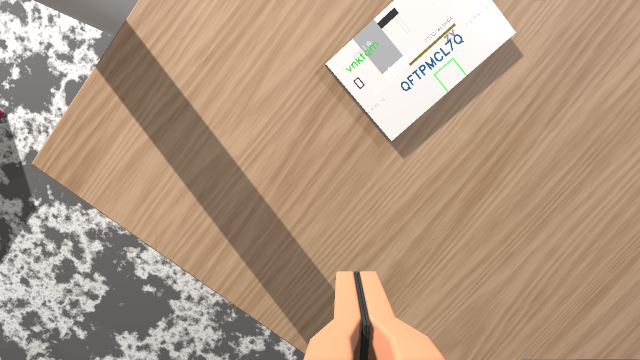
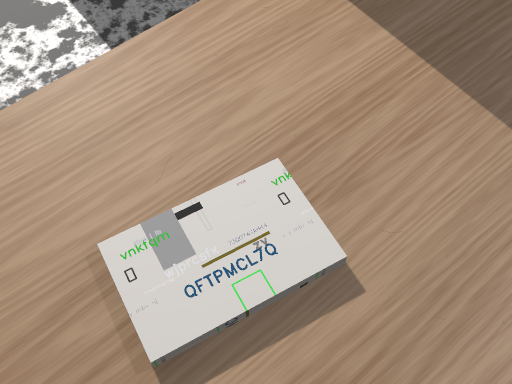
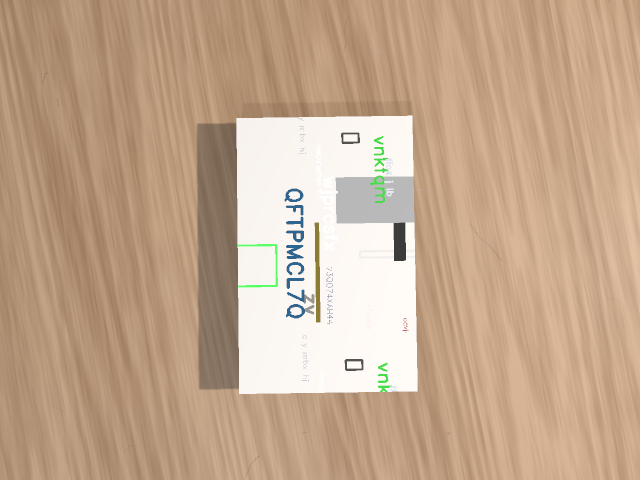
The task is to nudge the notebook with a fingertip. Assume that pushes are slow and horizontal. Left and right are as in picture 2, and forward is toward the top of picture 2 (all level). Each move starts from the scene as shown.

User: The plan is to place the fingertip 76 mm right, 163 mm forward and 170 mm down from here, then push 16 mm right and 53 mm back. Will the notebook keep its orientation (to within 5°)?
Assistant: Yes

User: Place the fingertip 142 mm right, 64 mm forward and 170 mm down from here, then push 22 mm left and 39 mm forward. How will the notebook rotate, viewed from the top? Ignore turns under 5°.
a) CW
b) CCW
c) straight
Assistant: b

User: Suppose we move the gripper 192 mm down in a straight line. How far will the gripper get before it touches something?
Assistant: About 173 mm

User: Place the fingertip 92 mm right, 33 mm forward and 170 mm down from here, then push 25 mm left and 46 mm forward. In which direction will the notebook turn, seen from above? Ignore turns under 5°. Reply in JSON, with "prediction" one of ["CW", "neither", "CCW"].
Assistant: {"prediction": "CW"}

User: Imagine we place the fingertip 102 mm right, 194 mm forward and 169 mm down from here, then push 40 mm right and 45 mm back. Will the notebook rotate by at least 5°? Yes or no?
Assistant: Yes

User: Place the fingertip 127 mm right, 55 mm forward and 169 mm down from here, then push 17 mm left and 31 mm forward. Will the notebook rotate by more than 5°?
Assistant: No

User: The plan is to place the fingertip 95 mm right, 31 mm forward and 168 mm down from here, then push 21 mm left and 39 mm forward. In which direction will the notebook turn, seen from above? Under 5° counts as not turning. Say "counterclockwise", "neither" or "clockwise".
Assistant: clockwise

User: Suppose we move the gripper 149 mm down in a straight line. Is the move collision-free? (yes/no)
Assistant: yes

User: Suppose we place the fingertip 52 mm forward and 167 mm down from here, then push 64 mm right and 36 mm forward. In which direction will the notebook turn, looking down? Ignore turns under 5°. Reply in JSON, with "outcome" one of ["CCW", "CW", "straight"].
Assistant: {"outcome": "straight"}

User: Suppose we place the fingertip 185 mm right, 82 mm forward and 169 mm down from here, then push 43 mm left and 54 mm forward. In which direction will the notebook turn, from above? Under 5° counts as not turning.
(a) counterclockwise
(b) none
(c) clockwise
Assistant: a

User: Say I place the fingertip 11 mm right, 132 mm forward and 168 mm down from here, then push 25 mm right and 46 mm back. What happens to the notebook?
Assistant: It slides, and turns counterclockwise by about 25° (seen from above).

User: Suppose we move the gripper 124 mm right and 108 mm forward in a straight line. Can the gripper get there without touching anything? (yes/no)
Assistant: yes

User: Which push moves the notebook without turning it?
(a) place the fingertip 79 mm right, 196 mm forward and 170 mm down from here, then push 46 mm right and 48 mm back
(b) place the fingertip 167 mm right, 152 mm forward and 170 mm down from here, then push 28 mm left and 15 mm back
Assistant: (b)

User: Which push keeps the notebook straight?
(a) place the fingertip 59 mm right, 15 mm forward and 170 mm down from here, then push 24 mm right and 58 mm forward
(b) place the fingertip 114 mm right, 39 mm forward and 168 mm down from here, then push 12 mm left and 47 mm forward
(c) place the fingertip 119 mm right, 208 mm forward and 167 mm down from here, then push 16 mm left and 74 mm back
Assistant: (b)
